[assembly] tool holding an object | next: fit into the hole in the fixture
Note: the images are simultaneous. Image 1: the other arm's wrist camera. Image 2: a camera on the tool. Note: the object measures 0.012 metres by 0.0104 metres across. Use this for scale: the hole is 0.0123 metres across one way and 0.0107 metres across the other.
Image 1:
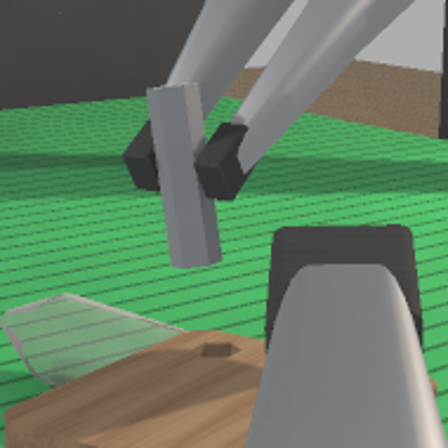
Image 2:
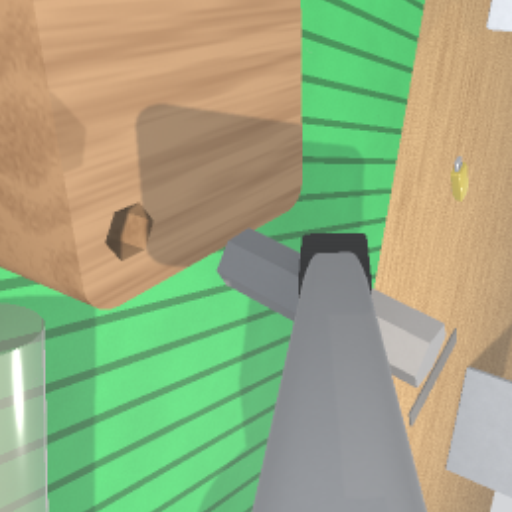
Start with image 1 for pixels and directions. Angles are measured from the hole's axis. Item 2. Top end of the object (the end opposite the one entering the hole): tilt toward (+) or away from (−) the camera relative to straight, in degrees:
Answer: -6°
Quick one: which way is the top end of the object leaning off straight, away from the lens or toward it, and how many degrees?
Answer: Away from the lens, 6°
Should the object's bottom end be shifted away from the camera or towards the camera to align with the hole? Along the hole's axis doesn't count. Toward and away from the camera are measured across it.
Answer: Away
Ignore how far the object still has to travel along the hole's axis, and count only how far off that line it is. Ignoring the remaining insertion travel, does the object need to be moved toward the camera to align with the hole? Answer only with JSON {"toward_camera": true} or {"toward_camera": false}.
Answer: {"toward_camera": false}
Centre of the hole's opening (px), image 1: x=216, y=349
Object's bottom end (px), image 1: x=197, y=263
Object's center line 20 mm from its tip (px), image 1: x=185, y=179
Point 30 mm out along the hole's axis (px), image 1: x=217, y=229
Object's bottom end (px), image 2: x=237, y=256
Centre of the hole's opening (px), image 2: x=130, y=231
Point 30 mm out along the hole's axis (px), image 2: x=249, y=270
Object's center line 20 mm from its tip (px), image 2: x=323, y=300
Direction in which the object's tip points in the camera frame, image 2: [-0.85, -0.38, 0.37]
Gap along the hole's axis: 23 mm
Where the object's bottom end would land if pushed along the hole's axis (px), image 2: x=152, y=229
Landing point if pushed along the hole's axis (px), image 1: x=197, y=355
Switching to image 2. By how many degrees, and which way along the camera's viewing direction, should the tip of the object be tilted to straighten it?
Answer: 6° away from the camera
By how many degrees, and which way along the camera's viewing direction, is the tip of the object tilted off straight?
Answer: 6° toward the camera
